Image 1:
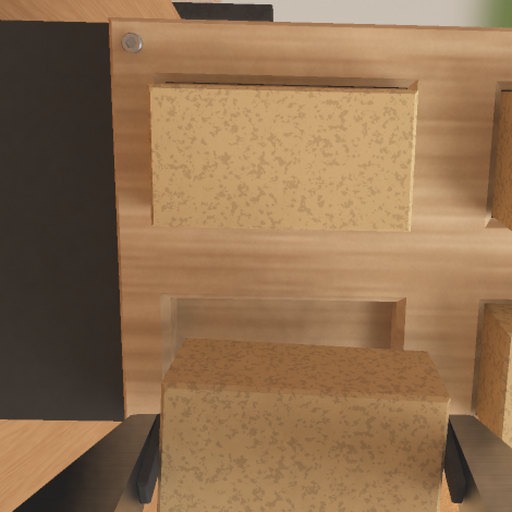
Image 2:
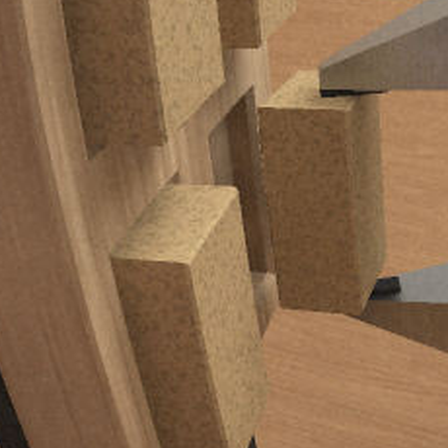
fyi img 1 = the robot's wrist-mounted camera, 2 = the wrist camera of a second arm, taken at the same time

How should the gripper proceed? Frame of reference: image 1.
Tilt the held part's rear end 3° farther from the camera, pivoting on its leading end. Turn it 3° counterclockwise, as seen from its rear end. Shift the held part 6 mm left and 5 mm closer to the camera. Then push it straight in.
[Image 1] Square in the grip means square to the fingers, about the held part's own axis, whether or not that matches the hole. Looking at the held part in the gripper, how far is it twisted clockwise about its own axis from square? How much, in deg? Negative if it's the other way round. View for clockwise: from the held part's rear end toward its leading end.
3
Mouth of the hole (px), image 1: (282, 361)
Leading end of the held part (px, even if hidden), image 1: (303, 404)
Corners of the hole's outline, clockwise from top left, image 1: (168, 300), (397, 305), (392, 418), (171, 415)
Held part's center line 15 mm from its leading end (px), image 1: (302, 442)
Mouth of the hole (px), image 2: (245, 214)
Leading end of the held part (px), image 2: (286, 188)
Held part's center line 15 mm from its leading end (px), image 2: (341, 191)
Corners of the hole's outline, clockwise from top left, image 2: (251, 93), (273, 273), (242, 334), (211, 140)
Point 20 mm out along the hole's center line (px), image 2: (319, 217)
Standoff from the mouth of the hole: 10 mm
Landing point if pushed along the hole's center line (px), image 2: (249, 186)
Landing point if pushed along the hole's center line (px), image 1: (303, 381)
